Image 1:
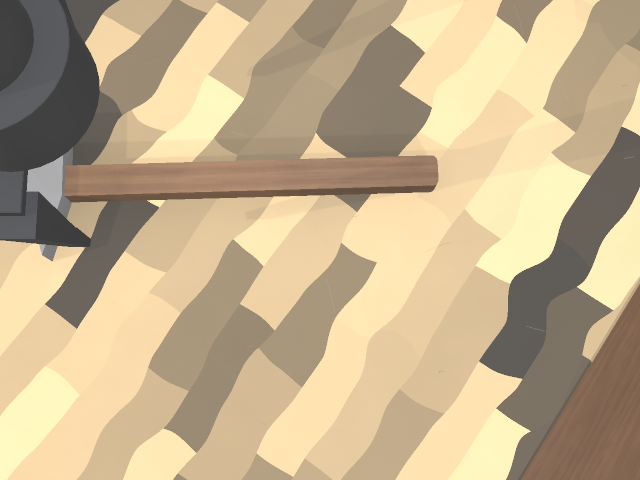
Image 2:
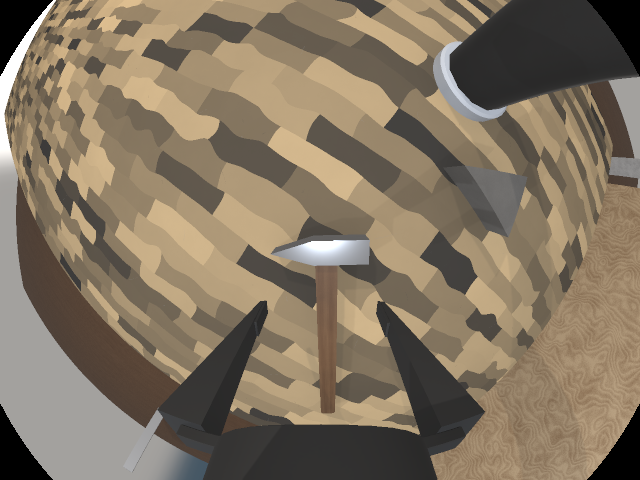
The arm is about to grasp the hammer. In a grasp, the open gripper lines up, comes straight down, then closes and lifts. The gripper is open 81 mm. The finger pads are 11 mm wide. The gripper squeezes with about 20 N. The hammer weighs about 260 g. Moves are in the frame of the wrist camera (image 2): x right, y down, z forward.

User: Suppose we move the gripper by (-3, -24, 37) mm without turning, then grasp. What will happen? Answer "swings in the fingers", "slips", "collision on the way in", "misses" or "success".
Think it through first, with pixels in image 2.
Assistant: Open fingertips: (273, 269) and (364, 269)
Their height above the table: 12 mm
Way in: clear.
The fingers overlap it by 4 mm from their tips.
Width at the pads: 19 mm
Once gripped, the pads press on it head-on.
Weight: about 260 g
Center of mass: (328, 269), 2 mm horizontally from the middle of where it's gripped
The pads can hold that.
Answer: success

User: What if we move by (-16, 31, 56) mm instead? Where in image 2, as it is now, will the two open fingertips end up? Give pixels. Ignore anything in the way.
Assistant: (266, 318) and (346, 320)
